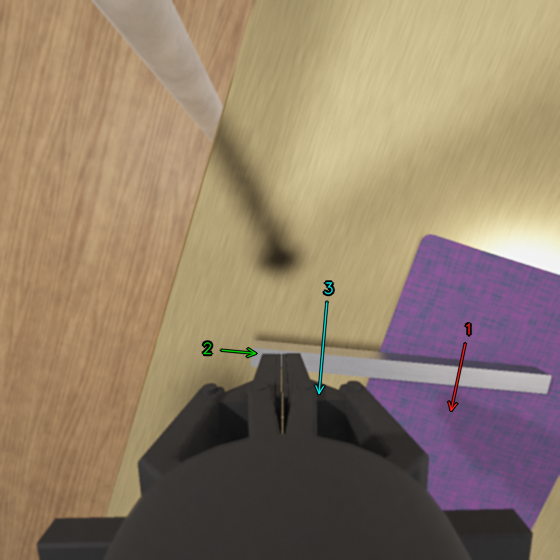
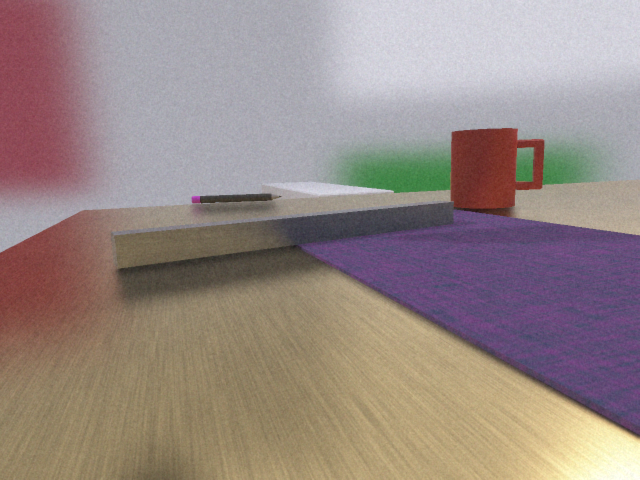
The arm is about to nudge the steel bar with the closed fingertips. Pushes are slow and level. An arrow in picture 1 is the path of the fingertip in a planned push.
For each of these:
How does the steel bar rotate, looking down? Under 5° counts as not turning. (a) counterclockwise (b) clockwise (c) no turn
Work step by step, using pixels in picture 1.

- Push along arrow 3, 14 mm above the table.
Center of mass: (397, 366)
Path: (326, 302) to (319, 393)
Looking along the push, its line passes 72 mm right of the center of mass.
Pushing on the right turns it counterclockwise.
Answer: a
